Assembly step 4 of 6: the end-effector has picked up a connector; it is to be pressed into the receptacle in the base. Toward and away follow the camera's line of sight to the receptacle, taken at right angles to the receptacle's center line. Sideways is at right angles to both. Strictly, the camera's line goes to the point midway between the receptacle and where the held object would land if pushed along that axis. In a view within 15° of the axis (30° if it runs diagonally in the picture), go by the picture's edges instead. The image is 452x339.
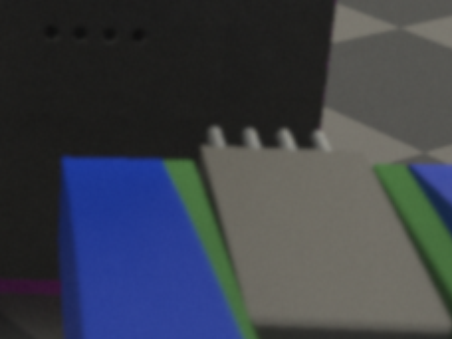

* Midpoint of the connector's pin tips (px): (265, 135)
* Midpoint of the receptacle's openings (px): (95, 34)
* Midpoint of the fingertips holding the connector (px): (278, 196)
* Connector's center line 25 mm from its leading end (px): (329, 301)
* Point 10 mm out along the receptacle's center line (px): (106, 76)
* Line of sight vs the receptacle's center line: 20.6 degrees
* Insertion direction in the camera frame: [0.01, -0.32, 0.95]
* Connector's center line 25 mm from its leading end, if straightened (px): (348, 305)
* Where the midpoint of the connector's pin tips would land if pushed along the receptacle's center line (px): (217, 36)
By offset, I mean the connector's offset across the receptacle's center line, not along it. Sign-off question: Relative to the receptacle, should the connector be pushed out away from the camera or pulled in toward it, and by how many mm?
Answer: In toward the camera, 4.0 mm
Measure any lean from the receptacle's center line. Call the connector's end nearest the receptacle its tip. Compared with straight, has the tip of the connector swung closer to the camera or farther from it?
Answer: farther
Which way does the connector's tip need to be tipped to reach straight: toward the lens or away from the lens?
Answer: Toward the lens, by 1.5°.
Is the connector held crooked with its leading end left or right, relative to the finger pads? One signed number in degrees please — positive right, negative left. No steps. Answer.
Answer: +2.6
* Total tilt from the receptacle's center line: 2.7 degrees
